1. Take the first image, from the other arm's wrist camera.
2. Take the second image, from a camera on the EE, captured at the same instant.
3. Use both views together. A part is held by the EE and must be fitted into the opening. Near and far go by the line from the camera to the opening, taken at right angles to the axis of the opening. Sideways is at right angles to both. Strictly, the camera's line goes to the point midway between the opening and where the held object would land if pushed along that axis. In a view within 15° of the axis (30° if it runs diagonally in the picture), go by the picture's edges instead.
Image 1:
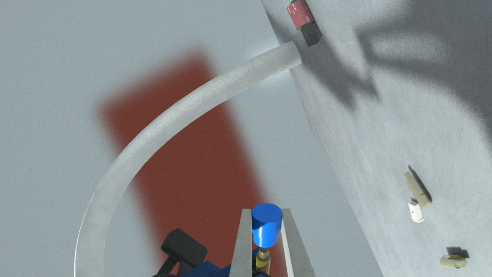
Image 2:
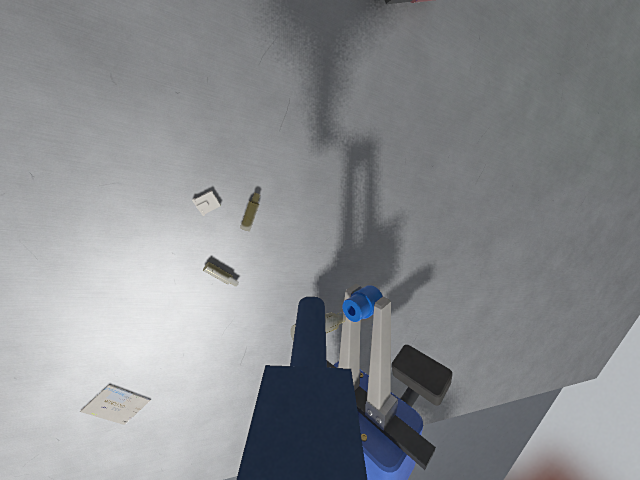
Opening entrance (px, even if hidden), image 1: (265, 239)
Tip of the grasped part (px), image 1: (264, 249)
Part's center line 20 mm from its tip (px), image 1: (263, 263)
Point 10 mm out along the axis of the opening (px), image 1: (264, 249)
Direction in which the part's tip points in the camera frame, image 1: [-0.02, -0.84, -0.55]
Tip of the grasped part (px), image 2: (342, 317)
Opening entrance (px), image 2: (351, 310)
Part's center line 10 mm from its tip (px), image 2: (331, 321)
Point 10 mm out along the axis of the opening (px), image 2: (341, 317)
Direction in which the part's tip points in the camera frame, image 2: [0.70, -0.03, 0.71]
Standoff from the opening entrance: 9.1 mm
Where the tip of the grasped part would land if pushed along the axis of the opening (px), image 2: (351, 311)
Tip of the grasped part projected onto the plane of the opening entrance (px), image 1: (264, 240)
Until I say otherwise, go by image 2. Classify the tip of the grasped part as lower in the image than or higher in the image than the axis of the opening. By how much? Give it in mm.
0.5 mm lower
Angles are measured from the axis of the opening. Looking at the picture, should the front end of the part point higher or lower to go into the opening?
higher
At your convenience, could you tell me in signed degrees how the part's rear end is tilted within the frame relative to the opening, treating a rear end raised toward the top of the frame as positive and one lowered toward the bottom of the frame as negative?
+7°
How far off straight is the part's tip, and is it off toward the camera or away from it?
7°, away from the camera
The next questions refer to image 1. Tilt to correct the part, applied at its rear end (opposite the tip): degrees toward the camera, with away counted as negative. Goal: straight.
10°
